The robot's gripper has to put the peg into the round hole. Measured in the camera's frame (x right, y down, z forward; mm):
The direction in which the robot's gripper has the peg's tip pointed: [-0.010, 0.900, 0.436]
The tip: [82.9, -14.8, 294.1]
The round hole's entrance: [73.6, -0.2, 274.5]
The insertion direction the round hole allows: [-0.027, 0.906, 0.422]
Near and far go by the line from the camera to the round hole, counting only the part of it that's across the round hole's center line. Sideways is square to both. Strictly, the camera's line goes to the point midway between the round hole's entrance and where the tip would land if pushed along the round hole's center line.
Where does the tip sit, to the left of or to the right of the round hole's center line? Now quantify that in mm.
right, 1.6 mm
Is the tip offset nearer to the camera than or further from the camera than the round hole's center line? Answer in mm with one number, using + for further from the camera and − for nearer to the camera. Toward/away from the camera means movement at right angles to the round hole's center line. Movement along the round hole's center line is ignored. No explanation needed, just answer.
25.6
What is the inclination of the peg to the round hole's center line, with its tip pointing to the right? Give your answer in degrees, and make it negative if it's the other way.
0.7
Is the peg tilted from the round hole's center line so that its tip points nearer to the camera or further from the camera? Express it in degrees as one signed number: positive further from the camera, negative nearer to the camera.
1.1
